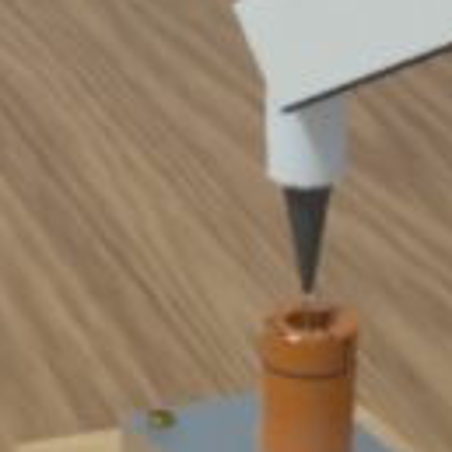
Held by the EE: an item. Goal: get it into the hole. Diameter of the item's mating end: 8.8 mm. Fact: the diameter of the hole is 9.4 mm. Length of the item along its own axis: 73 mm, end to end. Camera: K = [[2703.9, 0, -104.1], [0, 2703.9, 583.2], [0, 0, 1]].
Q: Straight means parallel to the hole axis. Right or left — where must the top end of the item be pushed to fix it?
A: It must be pushed to the right.
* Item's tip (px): (307, 291)
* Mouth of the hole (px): (310, 319)
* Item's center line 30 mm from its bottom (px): (307, 124)
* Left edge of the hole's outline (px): (283, 319)
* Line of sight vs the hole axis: 68°
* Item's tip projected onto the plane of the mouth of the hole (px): (306, 316)
